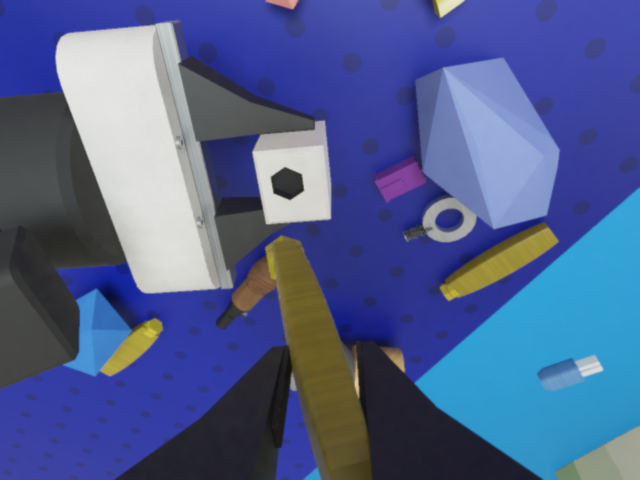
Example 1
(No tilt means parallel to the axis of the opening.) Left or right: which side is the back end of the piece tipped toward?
Right
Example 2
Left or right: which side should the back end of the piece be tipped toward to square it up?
Left
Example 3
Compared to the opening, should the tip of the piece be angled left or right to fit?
Right.
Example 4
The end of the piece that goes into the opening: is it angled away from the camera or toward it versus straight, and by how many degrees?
Away from the camera, 6°
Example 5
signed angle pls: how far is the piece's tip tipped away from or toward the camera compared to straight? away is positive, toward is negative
+6°
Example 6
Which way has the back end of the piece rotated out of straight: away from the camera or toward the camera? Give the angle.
Toward the camera, 6°
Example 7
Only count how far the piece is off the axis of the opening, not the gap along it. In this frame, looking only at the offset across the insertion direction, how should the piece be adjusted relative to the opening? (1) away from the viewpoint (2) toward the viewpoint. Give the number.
2
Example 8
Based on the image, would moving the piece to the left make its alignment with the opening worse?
No
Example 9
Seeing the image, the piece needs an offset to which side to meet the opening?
The left
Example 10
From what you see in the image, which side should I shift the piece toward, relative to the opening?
The left
